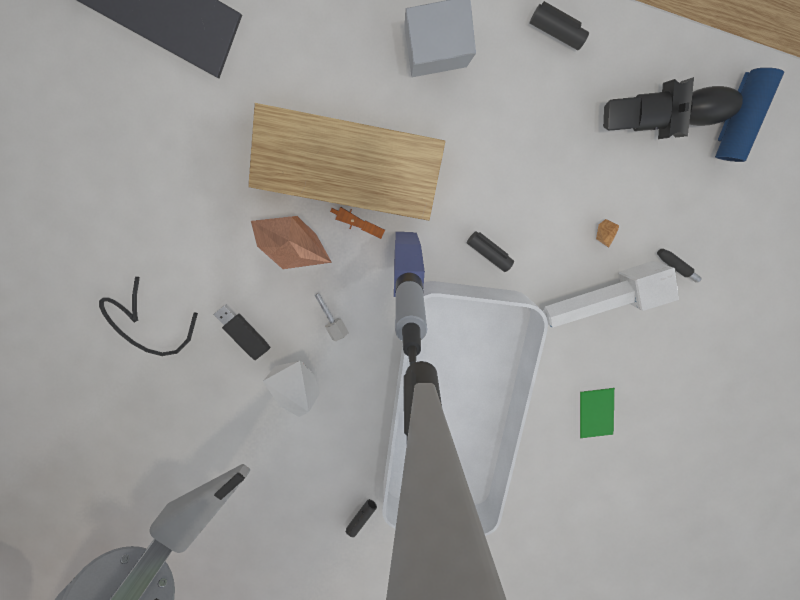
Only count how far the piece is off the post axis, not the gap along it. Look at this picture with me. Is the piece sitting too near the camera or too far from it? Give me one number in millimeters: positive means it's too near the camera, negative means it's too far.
+2.9 mm

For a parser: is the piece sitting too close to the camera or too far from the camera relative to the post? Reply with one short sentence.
It is too close to the camera.

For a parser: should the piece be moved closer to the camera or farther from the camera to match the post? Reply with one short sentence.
It should be moved farther from the camera.

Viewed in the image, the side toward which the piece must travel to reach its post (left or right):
Left
